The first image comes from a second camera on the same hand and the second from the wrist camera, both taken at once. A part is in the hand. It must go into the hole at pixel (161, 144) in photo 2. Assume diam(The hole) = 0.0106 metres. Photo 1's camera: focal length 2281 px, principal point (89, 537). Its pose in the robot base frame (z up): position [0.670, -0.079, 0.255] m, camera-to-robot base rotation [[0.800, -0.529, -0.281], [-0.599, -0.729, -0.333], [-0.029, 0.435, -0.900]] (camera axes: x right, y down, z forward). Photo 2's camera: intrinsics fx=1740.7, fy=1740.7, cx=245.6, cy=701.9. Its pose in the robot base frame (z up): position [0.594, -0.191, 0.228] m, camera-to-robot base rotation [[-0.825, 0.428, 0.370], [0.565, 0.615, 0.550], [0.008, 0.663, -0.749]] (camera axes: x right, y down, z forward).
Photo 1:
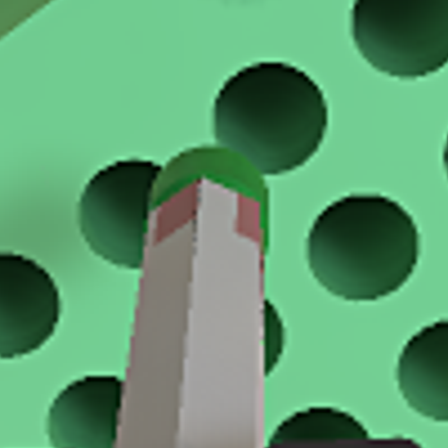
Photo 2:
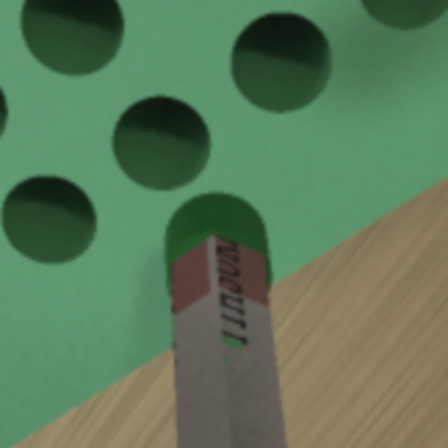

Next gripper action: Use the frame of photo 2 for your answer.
Tilt the part's tail end 2 degrees to the left, pivoting on its leading end. Shift the part 5.8 mm to the left and 0.9 mm further from the camera. Then guide it straight in.
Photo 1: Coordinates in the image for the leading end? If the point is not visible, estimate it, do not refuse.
(209, 200)
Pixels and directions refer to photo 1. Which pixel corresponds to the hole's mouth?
(269, 119)
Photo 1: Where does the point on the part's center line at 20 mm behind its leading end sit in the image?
(203, 281)
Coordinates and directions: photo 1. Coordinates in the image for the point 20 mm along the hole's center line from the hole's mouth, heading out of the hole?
(279, 183)
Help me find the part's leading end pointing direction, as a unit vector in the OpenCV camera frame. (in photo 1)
[0.07, -0.44, 0.90]
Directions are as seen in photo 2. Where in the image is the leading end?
(215, 236)
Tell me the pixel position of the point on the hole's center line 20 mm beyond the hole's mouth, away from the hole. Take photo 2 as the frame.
(155, 230)
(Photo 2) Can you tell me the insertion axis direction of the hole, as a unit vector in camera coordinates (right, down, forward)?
[-0.01, -0.66, 0.75]
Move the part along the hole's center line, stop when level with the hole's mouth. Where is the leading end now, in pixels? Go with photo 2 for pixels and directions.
(216, 139)
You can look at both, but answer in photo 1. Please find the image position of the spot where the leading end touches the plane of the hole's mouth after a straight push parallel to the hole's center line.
(205, 127)
